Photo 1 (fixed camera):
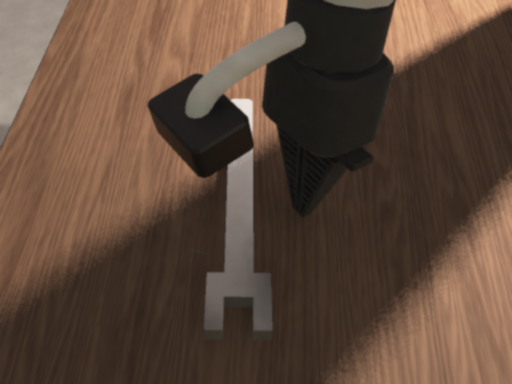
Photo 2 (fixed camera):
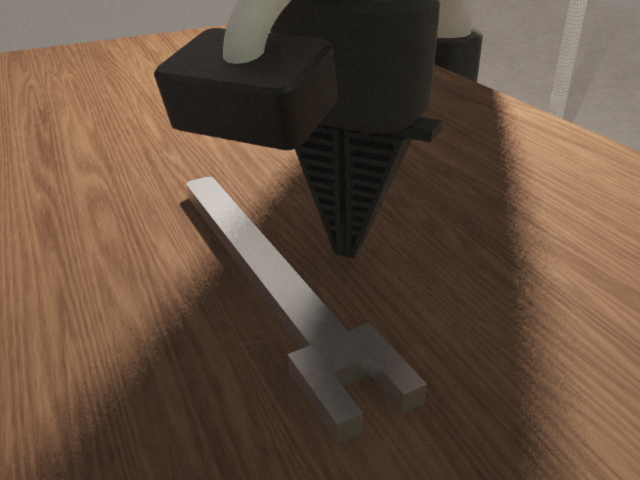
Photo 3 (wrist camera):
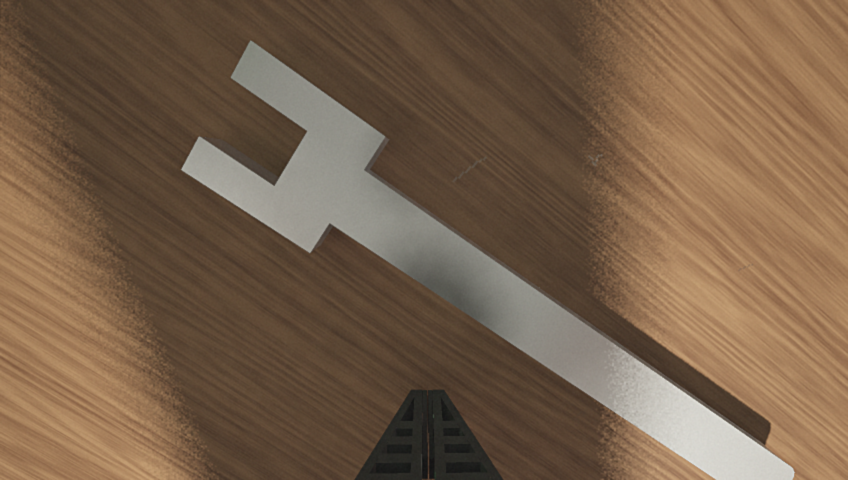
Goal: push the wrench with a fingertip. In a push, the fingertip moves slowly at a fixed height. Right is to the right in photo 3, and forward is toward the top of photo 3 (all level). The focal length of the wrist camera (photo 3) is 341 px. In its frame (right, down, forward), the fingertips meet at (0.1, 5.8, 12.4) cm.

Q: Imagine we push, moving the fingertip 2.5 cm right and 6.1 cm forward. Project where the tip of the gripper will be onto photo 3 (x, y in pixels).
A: (504, 233)

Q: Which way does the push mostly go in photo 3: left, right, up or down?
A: up

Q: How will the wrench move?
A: It slides, and turns clockwise by about 10° (seen from above).

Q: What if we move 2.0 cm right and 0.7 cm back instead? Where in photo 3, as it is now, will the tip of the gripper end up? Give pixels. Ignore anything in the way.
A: (480, 416)
